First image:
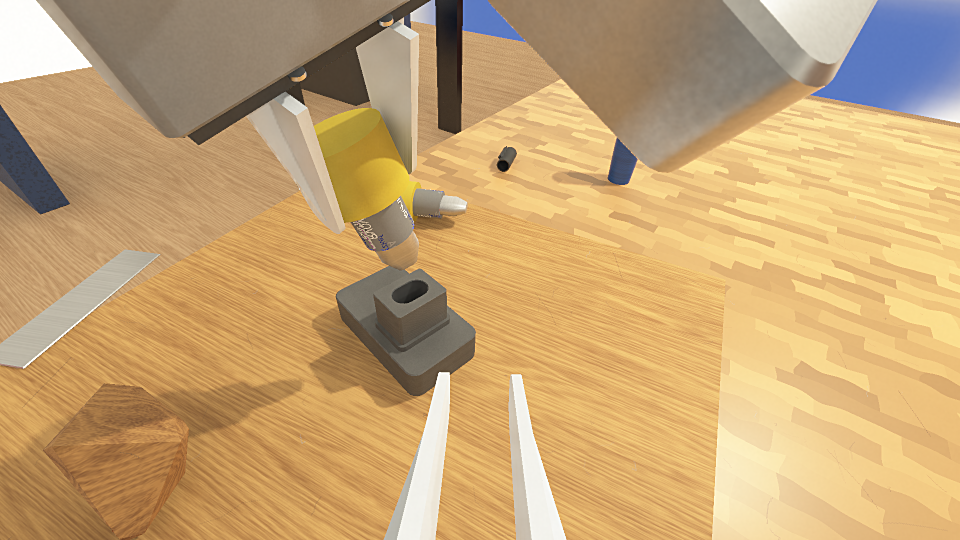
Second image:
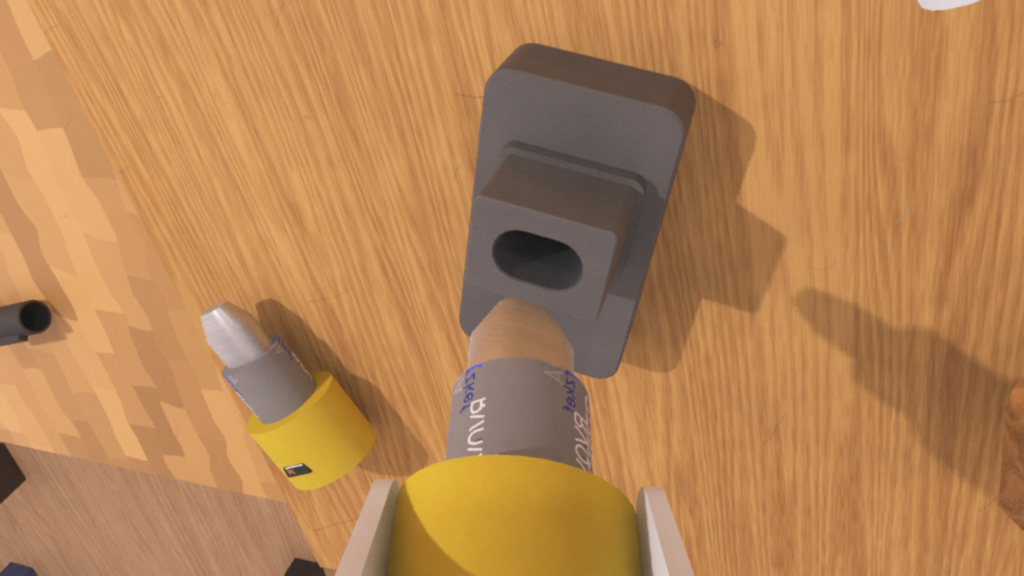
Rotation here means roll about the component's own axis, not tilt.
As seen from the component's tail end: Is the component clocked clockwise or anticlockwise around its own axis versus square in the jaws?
clockwise

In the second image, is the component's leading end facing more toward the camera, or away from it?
away

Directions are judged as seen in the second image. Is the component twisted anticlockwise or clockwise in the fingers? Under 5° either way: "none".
clockwise

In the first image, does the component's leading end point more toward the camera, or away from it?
away

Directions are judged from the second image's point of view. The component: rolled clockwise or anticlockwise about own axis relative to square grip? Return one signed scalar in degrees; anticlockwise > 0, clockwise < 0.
-23
